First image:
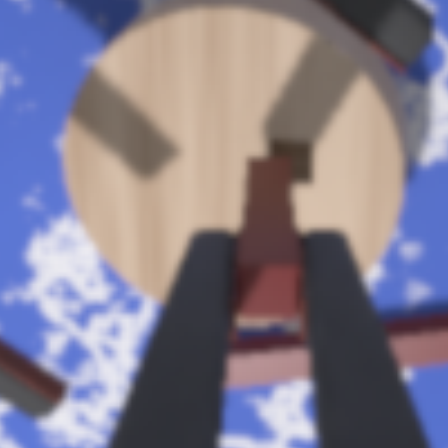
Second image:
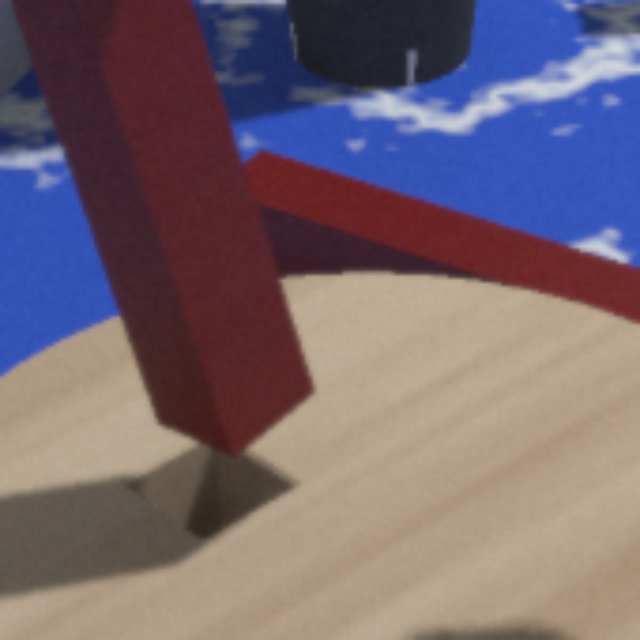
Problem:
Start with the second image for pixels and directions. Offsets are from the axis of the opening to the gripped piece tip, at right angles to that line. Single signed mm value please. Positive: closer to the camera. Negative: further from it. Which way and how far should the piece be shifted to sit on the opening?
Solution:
-2.1
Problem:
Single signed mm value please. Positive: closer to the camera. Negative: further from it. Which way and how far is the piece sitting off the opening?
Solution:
2.1
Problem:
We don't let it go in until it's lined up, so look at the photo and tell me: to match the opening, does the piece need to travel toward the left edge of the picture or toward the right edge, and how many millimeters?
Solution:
Toward the left edge, 2.2 mm
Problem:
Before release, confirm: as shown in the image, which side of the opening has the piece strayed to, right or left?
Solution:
Right
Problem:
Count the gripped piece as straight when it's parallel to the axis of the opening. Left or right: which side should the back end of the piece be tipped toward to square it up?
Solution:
Right
